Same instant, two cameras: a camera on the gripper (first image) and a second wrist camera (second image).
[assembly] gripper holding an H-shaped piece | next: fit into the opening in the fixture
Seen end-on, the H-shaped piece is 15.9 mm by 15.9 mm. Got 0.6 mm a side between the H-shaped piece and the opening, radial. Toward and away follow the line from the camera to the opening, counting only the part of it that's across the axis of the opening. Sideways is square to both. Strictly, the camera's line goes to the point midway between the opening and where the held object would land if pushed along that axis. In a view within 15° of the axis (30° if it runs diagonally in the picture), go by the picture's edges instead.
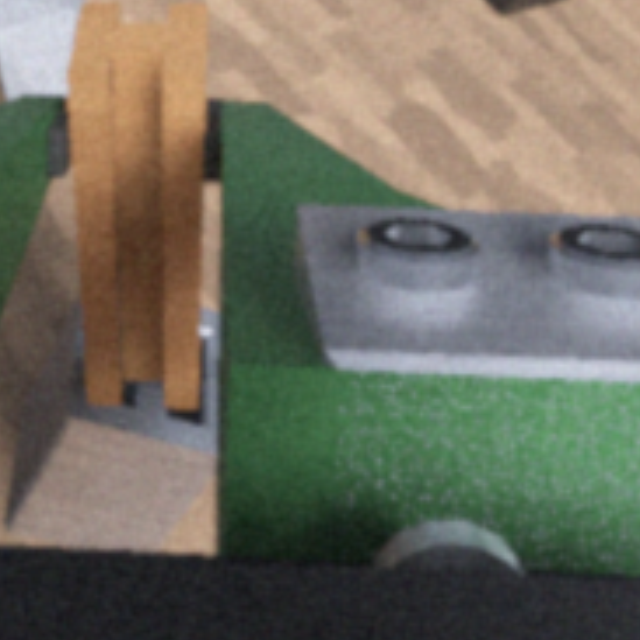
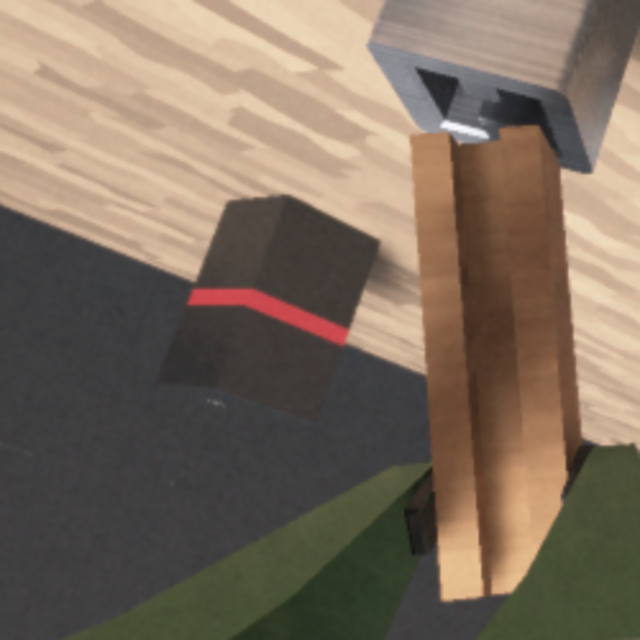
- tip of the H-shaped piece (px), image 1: (146, 364)
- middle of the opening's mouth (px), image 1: (156, 363)
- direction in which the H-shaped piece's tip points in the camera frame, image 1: [0.01, 0.82, 0.58]
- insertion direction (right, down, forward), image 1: [-0.33, 0.69, 0.64]
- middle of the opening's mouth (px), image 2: (487, 113)
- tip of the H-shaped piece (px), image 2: (488, 149)
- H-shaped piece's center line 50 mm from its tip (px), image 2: (517, 529)
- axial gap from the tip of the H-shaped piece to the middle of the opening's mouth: 7 mm
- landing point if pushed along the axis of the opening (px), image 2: (505, 100)
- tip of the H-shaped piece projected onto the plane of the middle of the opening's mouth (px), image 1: (130, 390)

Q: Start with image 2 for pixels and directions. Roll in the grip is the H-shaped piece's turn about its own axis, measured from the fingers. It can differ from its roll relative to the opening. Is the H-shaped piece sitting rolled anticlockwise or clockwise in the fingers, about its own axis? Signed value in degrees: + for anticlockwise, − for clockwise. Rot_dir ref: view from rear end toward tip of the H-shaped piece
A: 0.0

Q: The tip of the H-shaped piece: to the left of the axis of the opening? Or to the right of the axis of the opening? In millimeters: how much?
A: right, 2 mm

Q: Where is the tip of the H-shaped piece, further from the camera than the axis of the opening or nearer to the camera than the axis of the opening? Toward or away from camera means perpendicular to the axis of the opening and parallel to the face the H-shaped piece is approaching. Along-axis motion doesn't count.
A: nearer

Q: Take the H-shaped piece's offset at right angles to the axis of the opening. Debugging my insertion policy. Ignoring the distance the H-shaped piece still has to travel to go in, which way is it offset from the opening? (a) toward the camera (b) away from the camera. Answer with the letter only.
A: a

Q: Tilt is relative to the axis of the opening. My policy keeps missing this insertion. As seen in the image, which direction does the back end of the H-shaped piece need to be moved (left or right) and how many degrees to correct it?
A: Left, 21.2 degrees

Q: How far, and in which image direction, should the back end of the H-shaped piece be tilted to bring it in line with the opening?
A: 21.2° to the left
